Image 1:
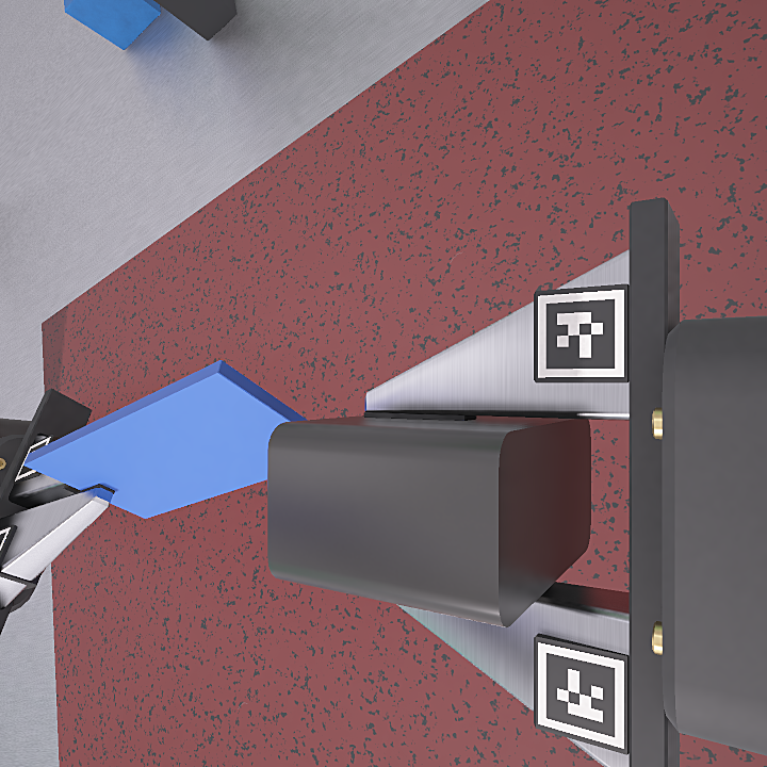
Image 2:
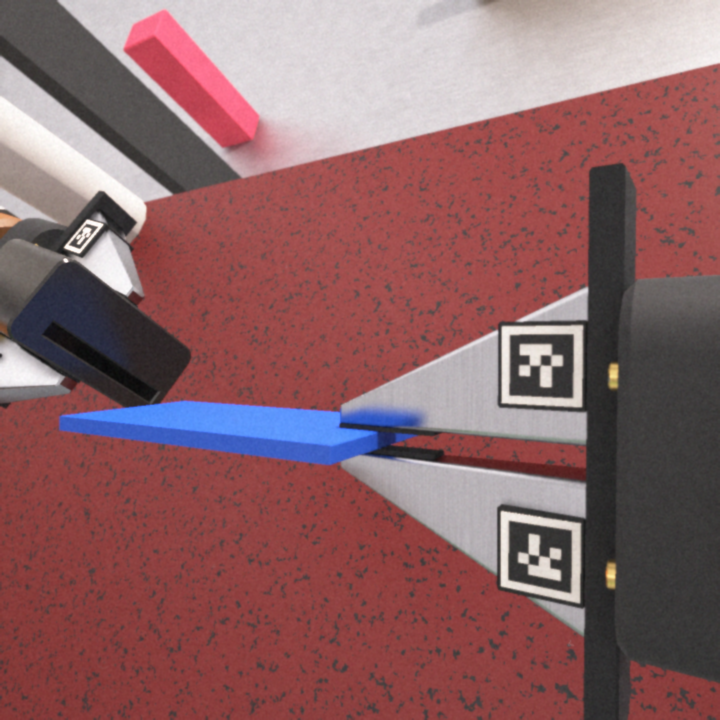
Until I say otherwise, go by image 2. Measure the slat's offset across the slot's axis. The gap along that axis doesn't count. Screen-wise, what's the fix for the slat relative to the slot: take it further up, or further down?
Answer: Take it further up on the screen.

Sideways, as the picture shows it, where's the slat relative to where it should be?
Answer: Too far left

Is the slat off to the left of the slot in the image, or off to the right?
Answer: It's off to the left.

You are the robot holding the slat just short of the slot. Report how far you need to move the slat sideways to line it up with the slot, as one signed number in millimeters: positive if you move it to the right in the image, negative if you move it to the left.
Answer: +5 mm

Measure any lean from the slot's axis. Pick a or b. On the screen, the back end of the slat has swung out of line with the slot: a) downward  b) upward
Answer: b

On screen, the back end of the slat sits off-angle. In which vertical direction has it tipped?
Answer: Up

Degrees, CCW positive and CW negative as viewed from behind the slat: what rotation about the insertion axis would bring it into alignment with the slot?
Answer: -32.2°

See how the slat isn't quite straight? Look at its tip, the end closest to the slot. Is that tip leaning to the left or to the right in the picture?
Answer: Left

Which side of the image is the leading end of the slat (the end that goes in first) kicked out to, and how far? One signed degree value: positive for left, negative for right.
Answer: 14.3°
